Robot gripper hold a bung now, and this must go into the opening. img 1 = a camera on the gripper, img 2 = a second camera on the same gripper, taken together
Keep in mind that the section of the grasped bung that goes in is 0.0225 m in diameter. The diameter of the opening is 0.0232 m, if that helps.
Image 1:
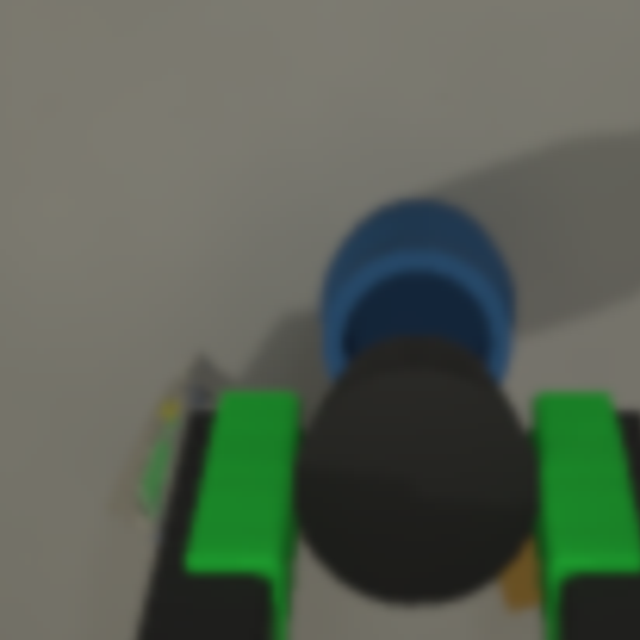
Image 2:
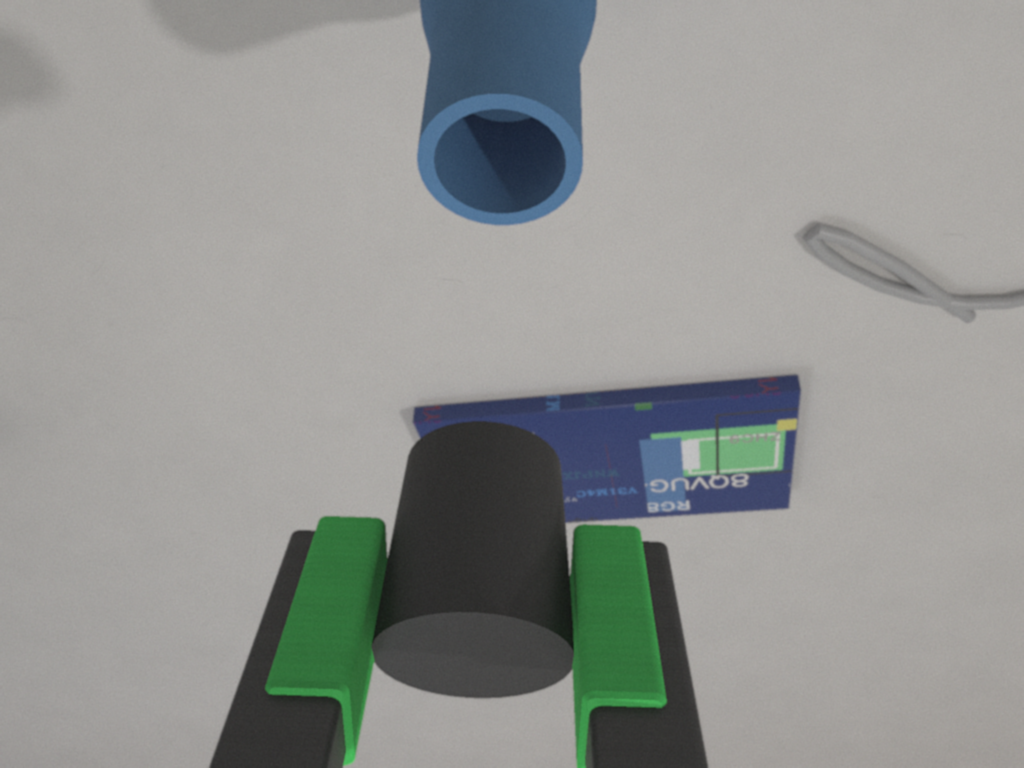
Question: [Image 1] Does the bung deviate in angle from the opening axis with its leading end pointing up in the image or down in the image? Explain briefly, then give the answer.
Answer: Leading end at (416, 424)
20 mm back along its center line: (416, 471)
If it were straight, that would be at (415, 462)
The difference has a component of 8.7 px down in the image
At about 9.7 px/mm, that's 8.7 / 9.7 = 0.9 mm
Its rear end leans asin(0.9 / 20) = 3° that way, so its leading end points up in the image
So: Up
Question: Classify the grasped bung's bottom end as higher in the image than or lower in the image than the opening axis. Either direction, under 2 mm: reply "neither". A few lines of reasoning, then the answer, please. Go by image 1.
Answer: Leading end at (416, 424), opening at (417, 344)
Gap along the axis ≈ 63.0 mm
Pushed straight in, it lands at (417, 345)
Its miss has a component of 1.1 px down in the image
Scale that way ≈ 6.39 px/mm
Offset = 1.1 / 6.39 = 0.2 mm
So: neither
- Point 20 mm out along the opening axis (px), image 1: (417, 364)
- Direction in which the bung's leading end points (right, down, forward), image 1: [0.00, 0.02, 1.00]
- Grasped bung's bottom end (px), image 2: (484, 468)
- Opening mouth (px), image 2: (499, 164)
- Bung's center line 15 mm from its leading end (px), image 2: (478, 566)
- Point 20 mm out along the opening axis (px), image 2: (495, 244)
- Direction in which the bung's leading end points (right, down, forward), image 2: [0.03, -0.77, 0.64]
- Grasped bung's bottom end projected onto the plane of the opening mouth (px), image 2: (500, 163)
